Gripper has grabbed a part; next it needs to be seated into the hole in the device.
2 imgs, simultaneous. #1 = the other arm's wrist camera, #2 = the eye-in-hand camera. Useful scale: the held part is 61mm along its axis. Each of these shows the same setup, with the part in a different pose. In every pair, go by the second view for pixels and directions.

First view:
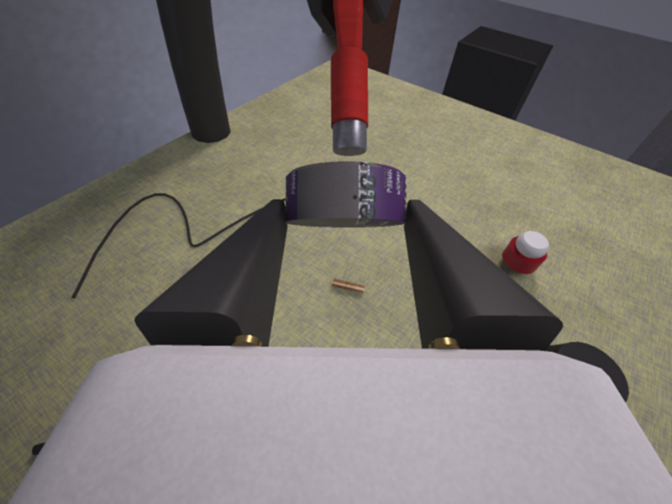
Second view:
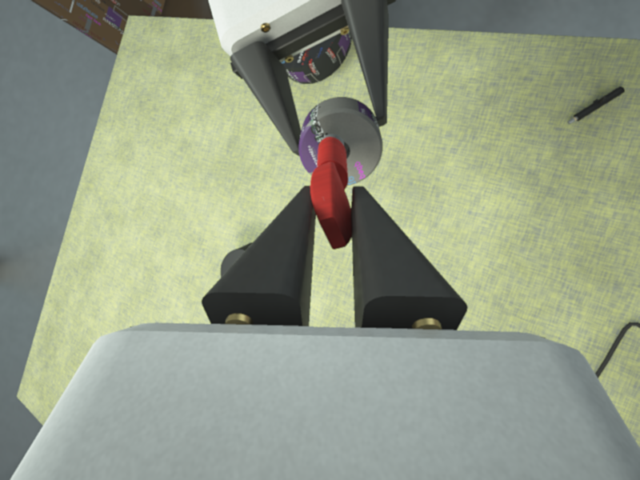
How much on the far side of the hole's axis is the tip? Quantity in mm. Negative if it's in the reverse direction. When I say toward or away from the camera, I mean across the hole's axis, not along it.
-6.4

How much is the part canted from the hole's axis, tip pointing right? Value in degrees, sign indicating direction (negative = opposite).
-1
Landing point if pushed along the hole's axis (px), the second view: (332,139)
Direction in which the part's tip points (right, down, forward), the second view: [0.02, -0.67, 0.74]

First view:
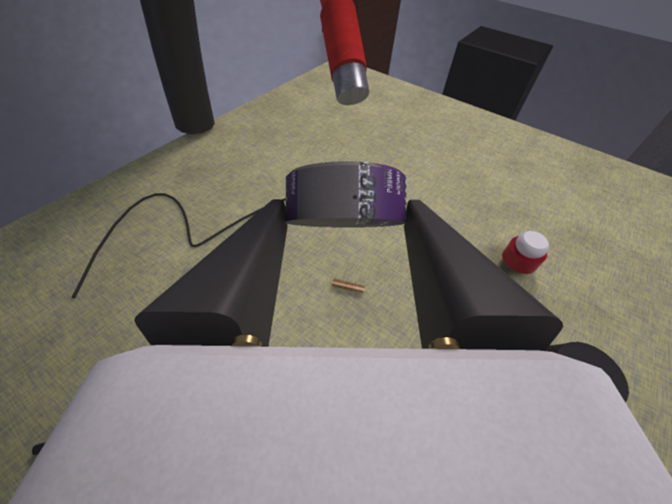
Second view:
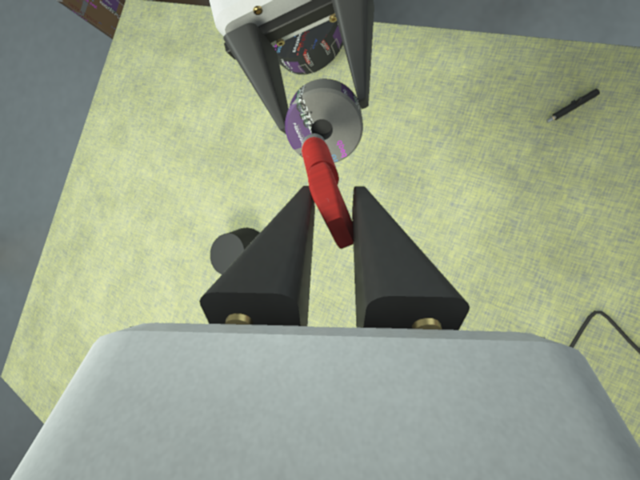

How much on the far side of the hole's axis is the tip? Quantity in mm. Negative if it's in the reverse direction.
-3.5

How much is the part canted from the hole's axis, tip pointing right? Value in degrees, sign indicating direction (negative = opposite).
-11
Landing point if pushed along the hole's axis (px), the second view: (316,122)
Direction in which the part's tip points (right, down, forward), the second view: [-0.15, -0.67, 0.73]
